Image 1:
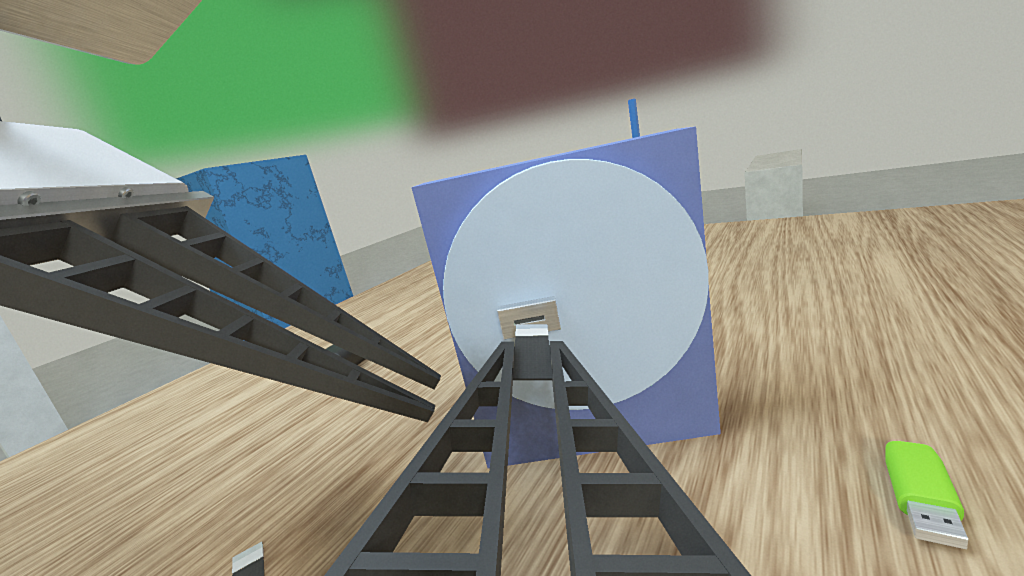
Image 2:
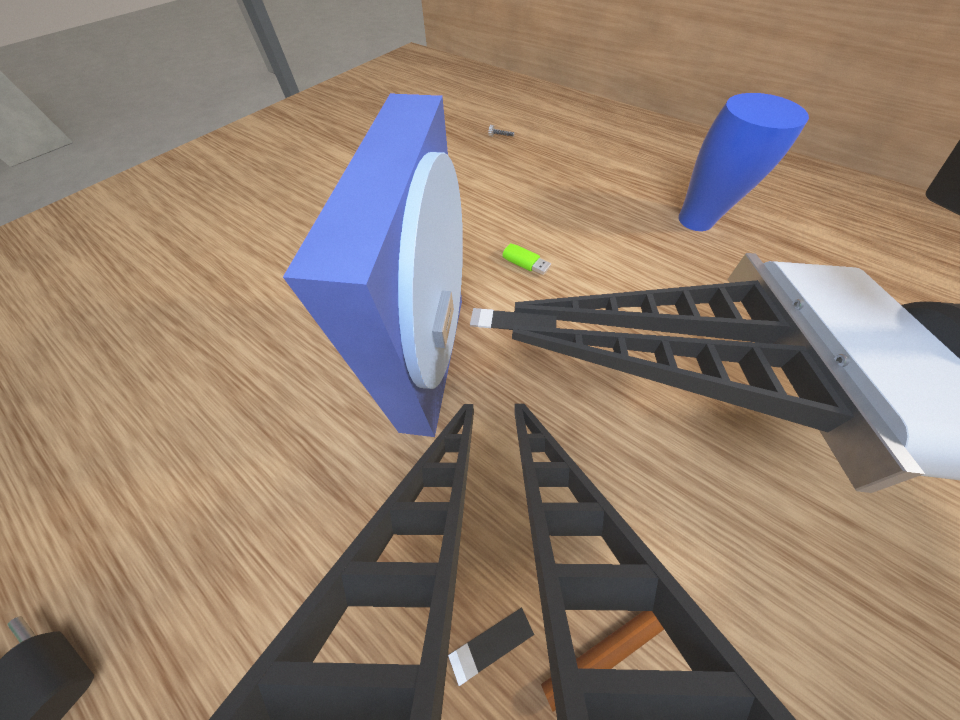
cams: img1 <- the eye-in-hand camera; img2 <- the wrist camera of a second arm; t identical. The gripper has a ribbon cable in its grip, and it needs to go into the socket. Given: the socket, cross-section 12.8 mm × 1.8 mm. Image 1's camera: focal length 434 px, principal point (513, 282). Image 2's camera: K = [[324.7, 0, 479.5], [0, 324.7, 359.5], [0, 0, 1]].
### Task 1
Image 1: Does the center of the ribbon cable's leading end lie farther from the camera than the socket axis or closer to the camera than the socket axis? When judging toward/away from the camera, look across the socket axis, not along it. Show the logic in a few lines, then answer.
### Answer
Image 1: leading end at (531, 325), socket at (529, 320)
Image 2: leading end at (471, 316), socket at (448, 319)
Let g be the gap along the axis, d the offset away from image 1's camera, and s the offset to the right in image 1
s ≈ 1.0 mm
In image 1 it looks 2.2 mm out along the axis: 0.38 g + 0.92 d - 0.01 s = 2.2
In image 2 it looks 10.9 mm out along the axis: 0.98 g + 0.12 d + 0.13 s = 10.9
Solving: g = 11.3 mm, d = -2.3 mm
=> closer
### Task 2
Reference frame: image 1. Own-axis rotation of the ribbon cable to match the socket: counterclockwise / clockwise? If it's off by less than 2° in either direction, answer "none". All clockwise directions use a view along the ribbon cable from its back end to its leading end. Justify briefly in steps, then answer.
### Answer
Across its leading end, its midline runs from (516, 326) to (547, 325)
Matched to the socket, that would run from (516, 328) to (546, 323)
So it's rolled about 10° clockwise
=> counterclockwise
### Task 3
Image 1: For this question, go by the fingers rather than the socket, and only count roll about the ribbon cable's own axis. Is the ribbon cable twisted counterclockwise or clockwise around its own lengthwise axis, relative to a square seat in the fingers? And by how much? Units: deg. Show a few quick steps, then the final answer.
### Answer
Across its leading end, its midline runs from (516, 326) to (547, 325)
Square in the fingers, that would run from (516, 326) to (547, 325)
So it's rolled about 0°
=> 0°
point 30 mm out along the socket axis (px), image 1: (529, 353)
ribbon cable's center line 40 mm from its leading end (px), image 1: (532, 378)
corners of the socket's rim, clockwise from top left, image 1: (513, 321), (543, 315), (544, 319), (514, 324)
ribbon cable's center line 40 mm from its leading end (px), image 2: (554, 324)
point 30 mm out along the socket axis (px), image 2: (509, 325)
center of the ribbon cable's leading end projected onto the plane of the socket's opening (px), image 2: (448, 314)
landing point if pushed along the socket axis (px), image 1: (531, 315)
